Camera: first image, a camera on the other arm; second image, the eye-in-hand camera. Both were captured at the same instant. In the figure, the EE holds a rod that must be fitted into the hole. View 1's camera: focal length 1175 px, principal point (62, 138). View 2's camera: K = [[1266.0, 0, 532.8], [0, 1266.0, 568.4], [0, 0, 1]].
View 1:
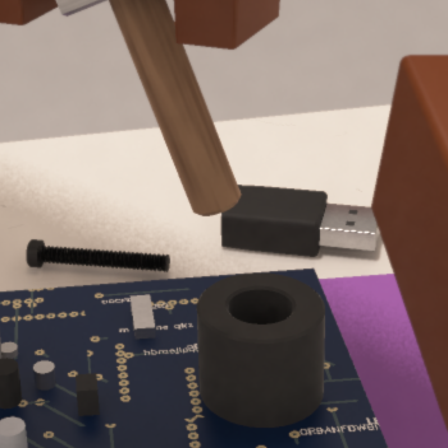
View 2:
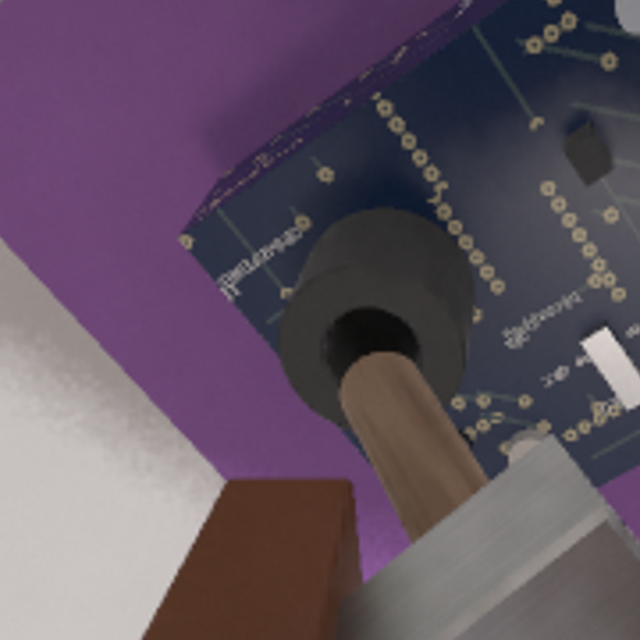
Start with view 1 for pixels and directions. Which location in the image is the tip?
(218, 207)
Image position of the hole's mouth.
(260, 304)
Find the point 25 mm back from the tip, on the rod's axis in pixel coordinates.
(152, 38)
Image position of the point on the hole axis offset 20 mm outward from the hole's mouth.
(259, 182)
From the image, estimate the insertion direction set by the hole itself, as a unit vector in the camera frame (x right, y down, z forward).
[0.08, 0.90, 0.42]
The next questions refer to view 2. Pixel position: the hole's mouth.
(371, 353)
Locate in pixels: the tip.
(379, 386)
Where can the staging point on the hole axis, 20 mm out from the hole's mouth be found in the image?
(340, 458)
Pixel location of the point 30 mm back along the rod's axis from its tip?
(495, 589)
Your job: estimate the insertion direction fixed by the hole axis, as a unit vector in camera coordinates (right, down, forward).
[0.03, -0.58, 0.82]
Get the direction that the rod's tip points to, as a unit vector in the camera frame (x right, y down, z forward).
[-0.34, -0.54, 0.77]
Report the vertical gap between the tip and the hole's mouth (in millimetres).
18 mm
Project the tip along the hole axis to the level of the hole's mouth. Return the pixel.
(403, 298)
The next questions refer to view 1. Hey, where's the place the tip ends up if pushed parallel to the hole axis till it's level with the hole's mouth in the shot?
(221, 318)
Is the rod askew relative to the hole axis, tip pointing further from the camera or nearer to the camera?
Nearer
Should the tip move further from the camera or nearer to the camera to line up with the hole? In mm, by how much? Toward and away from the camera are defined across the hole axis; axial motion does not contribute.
Further, 4 mm
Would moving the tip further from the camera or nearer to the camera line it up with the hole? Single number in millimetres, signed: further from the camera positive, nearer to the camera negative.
4
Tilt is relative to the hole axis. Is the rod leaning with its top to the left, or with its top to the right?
Top to the left
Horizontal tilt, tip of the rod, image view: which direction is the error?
Right
